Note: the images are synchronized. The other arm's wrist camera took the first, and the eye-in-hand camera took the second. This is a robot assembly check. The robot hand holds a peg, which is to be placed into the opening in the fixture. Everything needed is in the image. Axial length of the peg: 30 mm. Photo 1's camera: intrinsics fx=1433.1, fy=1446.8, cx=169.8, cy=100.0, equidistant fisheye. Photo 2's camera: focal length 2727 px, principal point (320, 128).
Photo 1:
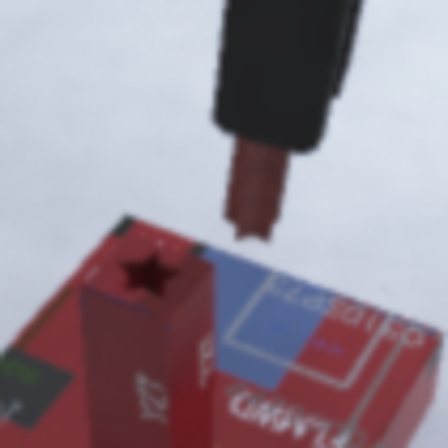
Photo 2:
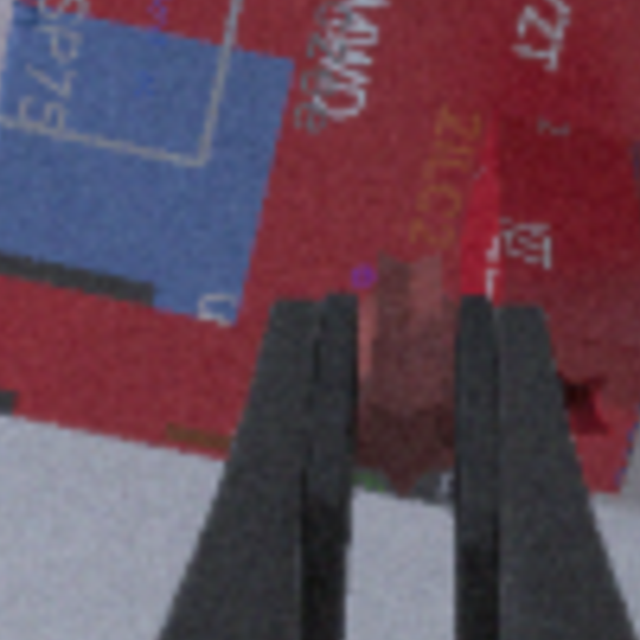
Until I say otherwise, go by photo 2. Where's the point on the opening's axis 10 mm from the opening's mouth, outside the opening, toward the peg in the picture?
(567, 475)

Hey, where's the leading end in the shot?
(408, 291)

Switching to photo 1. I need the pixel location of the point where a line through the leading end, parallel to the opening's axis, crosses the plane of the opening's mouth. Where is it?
(251, 228)

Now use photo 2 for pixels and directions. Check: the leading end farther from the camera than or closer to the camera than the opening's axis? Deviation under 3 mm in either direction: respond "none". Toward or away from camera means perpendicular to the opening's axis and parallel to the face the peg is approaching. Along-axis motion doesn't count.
closer

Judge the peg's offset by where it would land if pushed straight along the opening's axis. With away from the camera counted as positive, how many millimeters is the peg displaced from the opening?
-11.1 mm

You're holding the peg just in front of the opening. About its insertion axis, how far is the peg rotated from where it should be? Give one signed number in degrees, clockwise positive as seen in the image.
-12°

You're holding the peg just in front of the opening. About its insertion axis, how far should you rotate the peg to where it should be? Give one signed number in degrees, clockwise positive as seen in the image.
+12°

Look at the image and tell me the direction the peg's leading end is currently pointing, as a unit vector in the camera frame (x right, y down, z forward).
[0.04, -0.29, 0.96]

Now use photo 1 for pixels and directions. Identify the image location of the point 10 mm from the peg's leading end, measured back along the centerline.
(260, 169)

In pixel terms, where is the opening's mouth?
(147, 273)

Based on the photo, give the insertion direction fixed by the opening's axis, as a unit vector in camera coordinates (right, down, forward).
[0.01, 0.80, 0.60]

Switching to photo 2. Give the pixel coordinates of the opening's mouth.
(562, 411)

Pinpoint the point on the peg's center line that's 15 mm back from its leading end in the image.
(406, 364)

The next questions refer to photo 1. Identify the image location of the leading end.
(251, 225)

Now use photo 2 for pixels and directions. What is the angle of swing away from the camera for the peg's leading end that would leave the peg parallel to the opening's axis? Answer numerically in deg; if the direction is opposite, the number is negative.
-6

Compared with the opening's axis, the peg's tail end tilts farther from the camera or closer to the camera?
closer

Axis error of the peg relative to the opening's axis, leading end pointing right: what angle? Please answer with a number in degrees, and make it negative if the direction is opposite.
0

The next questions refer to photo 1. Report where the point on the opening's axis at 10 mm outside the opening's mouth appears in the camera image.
(146, 214)

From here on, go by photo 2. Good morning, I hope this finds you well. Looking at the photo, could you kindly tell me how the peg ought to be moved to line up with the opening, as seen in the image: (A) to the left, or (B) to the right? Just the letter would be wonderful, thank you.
B

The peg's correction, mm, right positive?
11.7 mm

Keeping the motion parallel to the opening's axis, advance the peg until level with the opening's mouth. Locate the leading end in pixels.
(408, 288)
